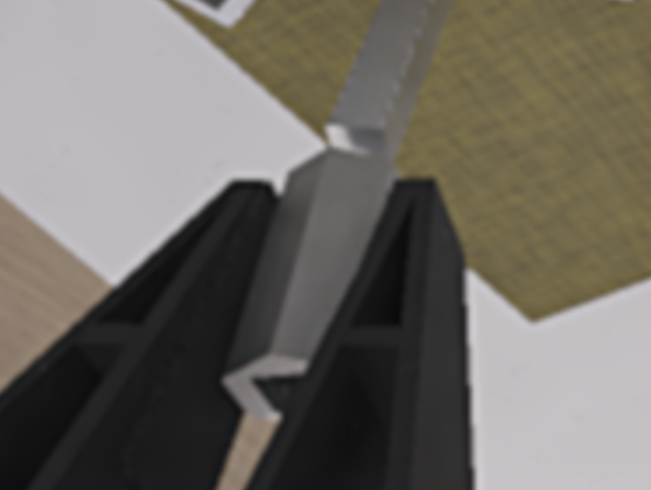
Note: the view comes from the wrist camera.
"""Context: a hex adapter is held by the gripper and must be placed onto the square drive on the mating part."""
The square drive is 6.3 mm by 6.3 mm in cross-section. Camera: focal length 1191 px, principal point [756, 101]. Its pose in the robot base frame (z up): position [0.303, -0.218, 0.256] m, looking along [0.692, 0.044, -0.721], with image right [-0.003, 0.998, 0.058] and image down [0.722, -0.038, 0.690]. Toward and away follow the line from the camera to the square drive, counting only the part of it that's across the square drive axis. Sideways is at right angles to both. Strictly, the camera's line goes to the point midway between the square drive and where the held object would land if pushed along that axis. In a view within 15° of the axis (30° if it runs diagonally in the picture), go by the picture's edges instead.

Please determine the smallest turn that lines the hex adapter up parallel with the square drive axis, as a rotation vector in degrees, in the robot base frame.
[5, -2, 0]
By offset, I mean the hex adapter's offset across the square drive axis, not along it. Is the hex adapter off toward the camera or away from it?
away
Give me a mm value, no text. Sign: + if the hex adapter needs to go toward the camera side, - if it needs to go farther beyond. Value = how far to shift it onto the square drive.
1.2
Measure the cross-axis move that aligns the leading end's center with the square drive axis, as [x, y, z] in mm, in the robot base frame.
[-1.3, 0.1, 0.0]
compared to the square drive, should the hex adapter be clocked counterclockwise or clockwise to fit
clockwise
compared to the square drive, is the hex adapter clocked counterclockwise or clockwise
counterclockwise
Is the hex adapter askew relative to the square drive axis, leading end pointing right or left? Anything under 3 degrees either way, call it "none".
left
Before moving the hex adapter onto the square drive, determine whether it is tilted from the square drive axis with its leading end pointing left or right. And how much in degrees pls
left, 5 degrees
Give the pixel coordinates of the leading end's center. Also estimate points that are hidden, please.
[350, 184]
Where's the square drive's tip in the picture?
[359, 147]
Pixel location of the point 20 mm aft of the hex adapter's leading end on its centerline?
[310, 339]
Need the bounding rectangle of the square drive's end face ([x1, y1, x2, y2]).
[325, 126, 393, 168]
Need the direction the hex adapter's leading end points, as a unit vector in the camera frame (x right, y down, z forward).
[-0.04, -0.71, 0.70]
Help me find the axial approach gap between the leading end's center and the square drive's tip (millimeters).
4.3 mm
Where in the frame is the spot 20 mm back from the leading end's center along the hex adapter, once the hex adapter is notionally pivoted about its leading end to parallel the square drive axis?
[291, 336]
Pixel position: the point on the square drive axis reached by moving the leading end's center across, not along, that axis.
[348, 176]
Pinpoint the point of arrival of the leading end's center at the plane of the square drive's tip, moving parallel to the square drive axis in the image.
[361, 155]
